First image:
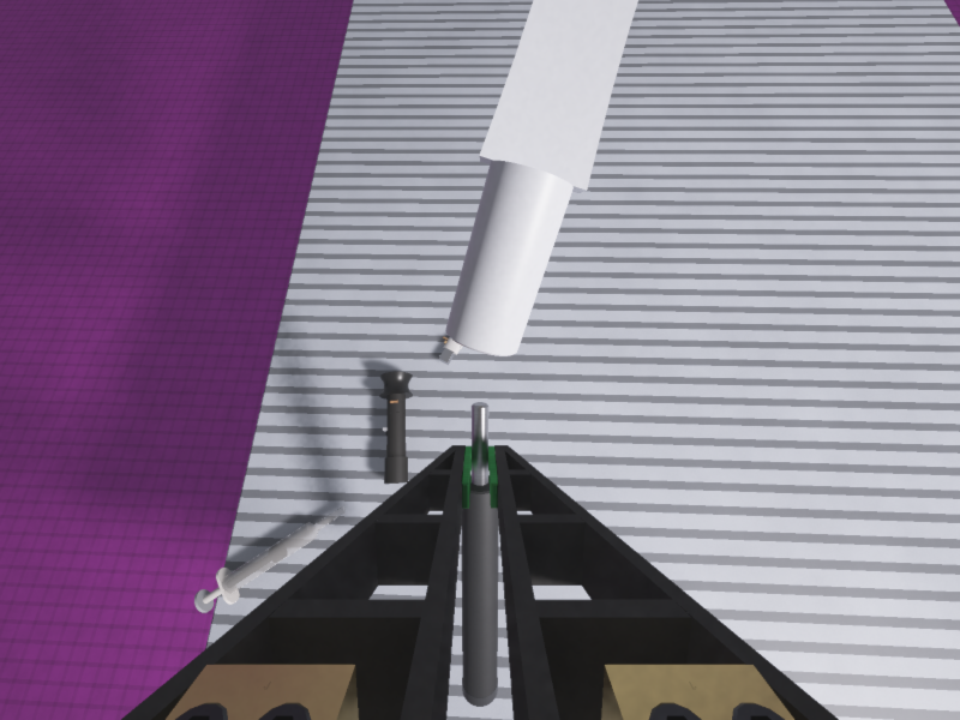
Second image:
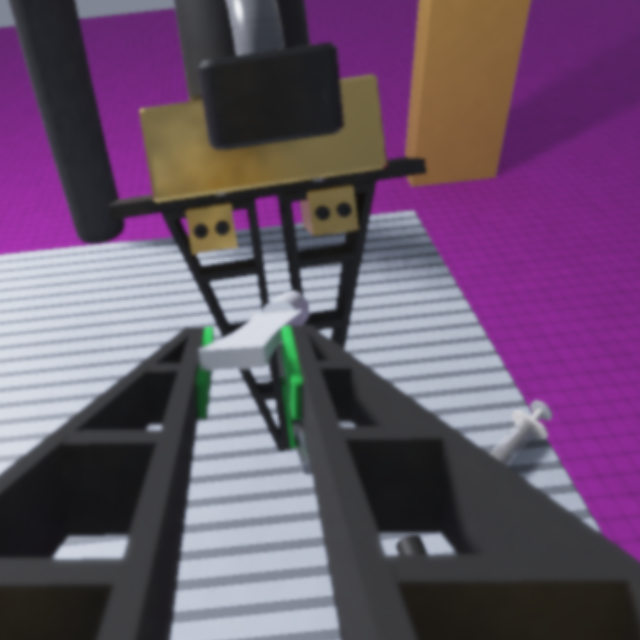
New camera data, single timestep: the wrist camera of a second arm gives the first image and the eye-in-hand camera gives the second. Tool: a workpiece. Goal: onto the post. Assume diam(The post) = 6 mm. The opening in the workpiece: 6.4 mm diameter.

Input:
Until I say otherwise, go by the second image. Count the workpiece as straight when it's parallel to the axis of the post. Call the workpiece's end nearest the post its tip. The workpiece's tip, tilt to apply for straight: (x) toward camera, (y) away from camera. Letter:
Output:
x

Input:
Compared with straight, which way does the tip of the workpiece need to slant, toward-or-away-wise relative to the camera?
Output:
Toward the camera

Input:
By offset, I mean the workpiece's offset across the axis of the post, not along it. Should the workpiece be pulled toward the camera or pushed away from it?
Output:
pushed

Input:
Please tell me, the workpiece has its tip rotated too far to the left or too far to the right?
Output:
Too far to the right.

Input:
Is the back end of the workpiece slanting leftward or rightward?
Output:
It slants leftward.

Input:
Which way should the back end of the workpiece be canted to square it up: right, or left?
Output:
It should be canted right.
